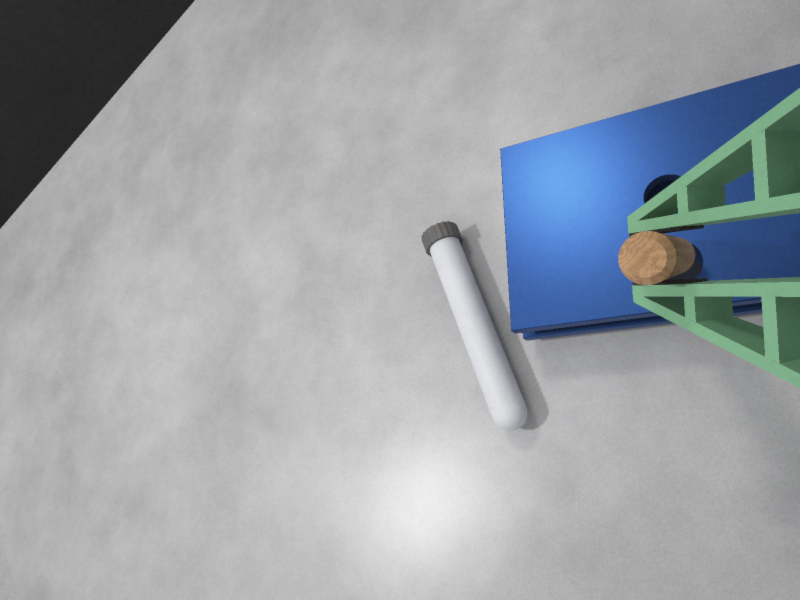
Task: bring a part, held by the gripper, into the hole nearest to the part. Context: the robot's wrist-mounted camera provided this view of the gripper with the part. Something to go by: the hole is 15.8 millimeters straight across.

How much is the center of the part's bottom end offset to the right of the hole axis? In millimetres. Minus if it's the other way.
0.0
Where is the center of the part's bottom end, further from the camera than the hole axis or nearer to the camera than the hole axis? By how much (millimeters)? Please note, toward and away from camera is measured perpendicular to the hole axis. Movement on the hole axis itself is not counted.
0.1 mm further
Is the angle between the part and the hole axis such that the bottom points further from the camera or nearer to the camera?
Further
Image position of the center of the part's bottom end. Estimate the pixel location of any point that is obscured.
[675, 255]
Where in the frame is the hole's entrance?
[677, 262]
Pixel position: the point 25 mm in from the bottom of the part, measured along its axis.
[667, 256]
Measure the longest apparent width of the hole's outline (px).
51
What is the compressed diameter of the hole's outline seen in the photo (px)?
43
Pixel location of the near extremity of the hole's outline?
[684, 283]
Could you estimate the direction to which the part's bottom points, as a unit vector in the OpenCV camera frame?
[0.49, -0.07, 0.87]
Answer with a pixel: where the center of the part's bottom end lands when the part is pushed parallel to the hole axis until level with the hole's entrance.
[677, 262]
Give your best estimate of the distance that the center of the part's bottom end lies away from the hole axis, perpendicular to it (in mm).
0.1
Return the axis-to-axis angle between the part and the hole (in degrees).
19
